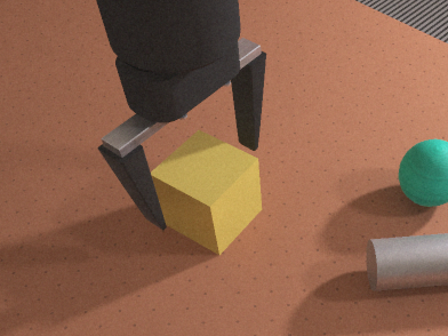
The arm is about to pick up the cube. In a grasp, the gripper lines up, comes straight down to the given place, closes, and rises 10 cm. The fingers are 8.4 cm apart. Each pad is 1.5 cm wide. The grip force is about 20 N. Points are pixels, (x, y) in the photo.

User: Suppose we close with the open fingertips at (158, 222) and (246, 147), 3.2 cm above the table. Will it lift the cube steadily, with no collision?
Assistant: Yes
